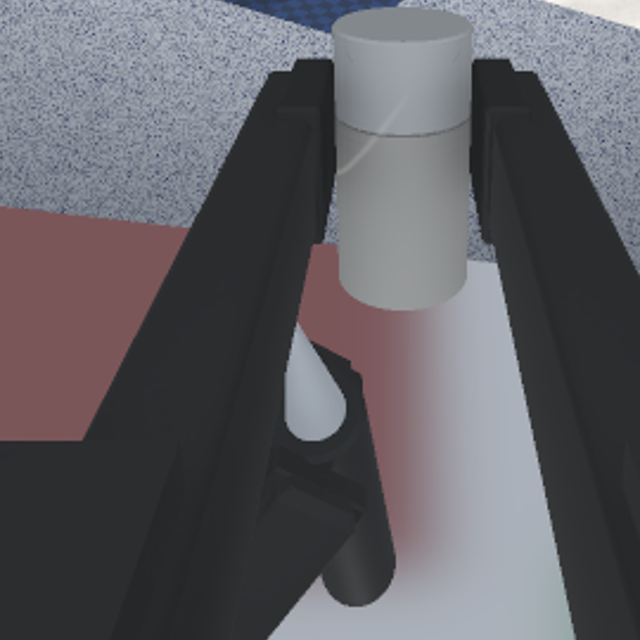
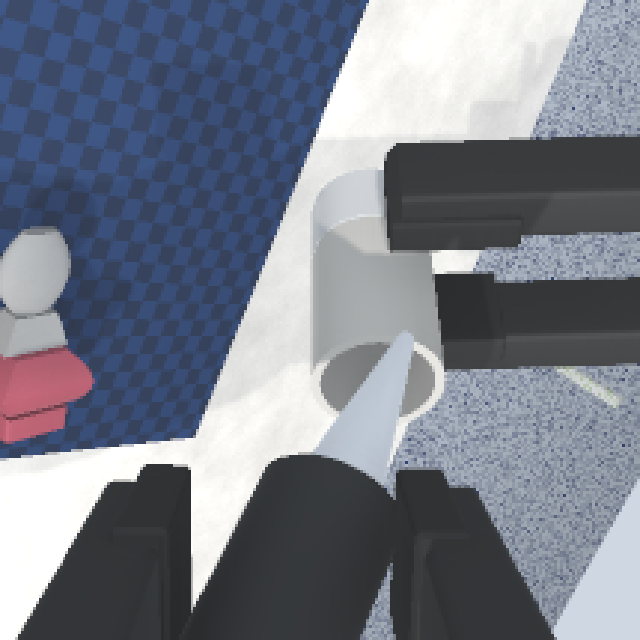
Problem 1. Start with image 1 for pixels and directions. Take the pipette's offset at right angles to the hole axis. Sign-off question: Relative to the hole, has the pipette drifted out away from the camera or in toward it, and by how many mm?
In toward the camera, 2 mm

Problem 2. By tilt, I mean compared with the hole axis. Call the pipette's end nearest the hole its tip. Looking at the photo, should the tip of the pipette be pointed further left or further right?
It should be pointed further right.

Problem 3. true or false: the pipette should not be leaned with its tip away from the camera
false

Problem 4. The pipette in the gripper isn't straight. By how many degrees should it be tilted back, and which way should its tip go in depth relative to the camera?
22°, tip away from the camera

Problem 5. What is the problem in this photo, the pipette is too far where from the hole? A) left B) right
A

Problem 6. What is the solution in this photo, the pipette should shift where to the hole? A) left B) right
B
